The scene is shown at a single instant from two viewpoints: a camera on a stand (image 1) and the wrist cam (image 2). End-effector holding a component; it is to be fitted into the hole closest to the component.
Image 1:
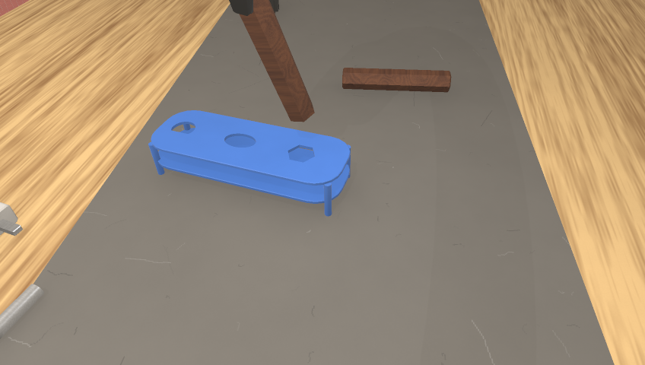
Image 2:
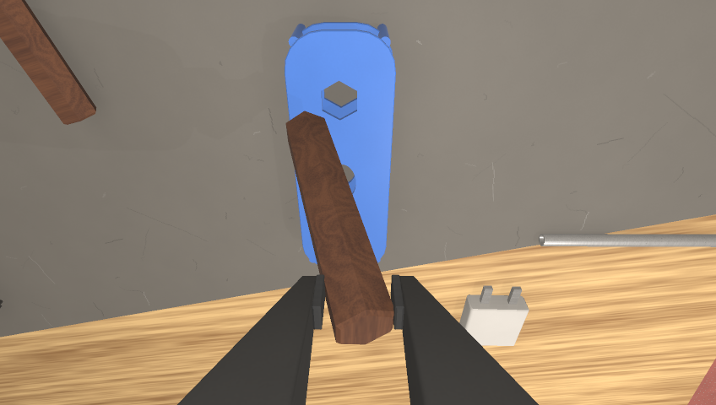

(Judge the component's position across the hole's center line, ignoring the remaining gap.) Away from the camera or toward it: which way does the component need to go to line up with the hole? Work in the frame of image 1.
toward
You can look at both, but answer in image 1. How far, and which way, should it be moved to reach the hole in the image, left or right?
2.3 mm left
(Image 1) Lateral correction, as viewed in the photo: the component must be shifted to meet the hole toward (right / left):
Left
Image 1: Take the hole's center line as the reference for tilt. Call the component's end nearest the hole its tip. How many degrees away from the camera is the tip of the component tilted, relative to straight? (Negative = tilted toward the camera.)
10°
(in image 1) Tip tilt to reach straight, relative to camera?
10° toward the camera.
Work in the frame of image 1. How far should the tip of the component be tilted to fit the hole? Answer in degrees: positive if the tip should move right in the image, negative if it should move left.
-16°
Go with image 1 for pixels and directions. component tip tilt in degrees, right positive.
16
